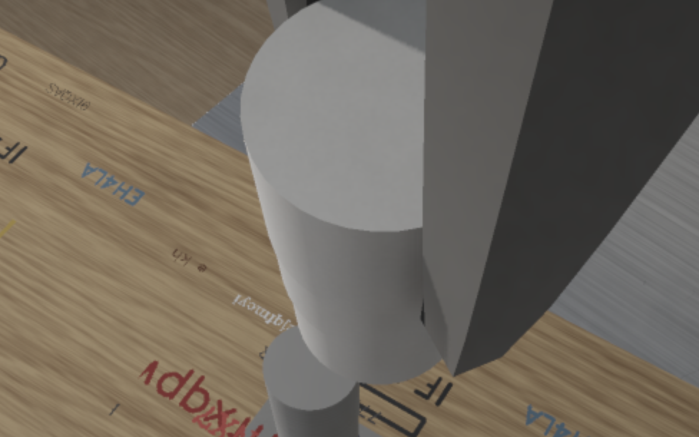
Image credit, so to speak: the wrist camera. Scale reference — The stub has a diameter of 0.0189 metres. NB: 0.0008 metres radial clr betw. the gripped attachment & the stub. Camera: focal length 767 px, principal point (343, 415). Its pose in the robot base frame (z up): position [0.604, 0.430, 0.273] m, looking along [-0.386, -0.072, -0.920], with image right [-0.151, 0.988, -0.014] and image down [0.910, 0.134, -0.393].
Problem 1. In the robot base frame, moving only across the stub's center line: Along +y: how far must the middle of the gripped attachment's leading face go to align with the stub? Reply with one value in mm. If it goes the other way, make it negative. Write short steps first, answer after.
Move right ≈ -12.9 mm, along [-0.18, 0.98, 0.00]
Move to the far side ≈ -1.7 mm, along [-0.98, -0.18, 0.00]
y: -12.9 × 0.98 + -1.7 × -0.18 = -12.3 mm
=> -12.3
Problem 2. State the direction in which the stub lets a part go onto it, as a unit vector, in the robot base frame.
[0.00, 0.00, -1.00]
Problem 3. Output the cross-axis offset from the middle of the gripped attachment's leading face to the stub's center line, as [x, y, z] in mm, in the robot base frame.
[4.0, -12.3, 0.0]
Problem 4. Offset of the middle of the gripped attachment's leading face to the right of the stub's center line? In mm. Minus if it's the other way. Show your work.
Leading end at (379, 305), stub at (311, 365)
Gap along the axis ≈ 18.6 mm
Pushed straight on, it lands at (376, 355)
Its miss has a component of 65.9 px right
Scale that way ≈ 5.12 px/mm
Offset = 65.9 / 5.12 = 12.9 mm
=> 12.9
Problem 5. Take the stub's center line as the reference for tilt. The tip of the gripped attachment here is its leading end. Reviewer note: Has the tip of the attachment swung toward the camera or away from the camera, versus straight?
The tip has swung 7° away from the camera.
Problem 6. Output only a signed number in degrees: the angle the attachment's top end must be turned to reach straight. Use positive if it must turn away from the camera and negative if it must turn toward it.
7
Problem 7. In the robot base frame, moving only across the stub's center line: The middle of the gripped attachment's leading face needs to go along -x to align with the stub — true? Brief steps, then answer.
Move right ≈ -12.9 mm, along [-0.18, 0.98, 0.00]
Move to the far side ≈ -1.7 mm, along [-0.98, -0.18, 0.00]
x: -12.9 × -0.18 + -1.7 × -0.98 = 4.0 mm
=> No
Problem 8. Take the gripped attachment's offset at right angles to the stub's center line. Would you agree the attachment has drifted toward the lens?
No
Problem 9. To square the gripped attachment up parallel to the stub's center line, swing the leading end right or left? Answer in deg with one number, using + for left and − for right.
1
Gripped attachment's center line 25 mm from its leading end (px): (381, 232)
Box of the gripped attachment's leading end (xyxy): [296, 231, 463, 384]
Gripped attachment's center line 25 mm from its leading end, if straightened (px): (384, 214)
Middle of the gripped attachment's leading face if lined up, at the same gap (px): (305, 316)
